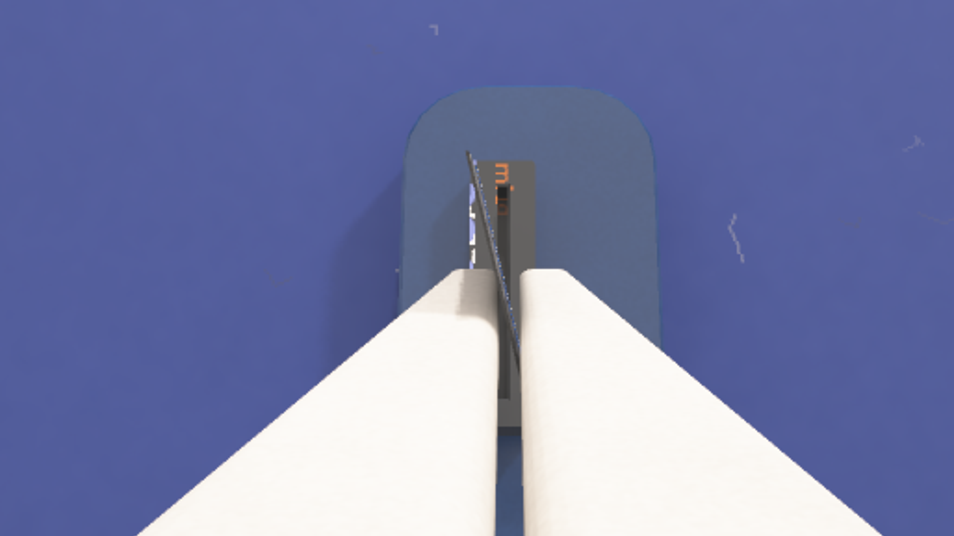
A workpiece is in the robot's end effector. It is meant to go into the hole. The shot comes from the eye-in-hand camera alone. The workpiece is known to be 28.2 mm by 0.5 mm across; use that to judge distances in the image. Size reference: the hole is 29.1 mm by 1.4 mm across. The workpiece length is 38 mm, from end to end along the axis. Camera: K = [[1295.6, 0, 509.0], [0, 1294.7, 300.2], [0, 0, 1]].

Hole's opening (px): [502, 288]
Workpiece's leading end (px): [503, 288]
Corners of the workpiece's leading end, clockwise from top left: [474, 175], [478, 174], [533, 400], [528, 401]
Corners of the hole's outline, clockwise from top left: [497, 185], [507, 185], [507, 398], [496, 398]
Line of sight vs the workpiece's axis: 2.8 degrees
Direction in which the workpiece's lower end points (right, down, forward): [-0.01, -0.06, 1.00]
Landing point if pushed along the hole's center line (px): [504, 331]
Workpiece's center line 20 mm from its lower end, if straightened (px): [503, 223]

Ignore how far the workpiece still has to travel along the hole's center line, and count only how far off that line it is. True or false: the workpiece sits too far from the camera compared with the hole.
False

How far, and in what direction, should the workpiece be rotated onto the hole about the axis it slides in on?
13.6 degrees clockwise

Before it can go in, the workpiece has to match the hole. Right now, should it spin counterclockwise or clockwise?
clockwise

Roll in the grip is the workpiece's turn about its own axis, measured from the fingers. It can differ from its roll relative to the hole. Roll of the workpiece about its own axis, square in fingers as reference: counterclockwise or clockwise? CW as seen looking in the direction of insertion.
Counterclockwise

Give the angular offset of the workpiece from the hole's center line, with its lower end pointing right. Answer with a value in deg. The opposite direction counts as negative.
-0.1

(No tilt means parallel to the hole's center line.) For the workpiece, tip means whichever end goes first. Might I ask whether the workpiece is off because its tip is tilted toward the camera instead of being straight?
No

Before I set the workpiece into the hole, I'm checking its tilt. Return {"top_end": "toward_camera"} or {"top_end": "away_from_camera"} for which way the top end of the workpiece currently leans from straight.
{"top_end": "toward_camera"}
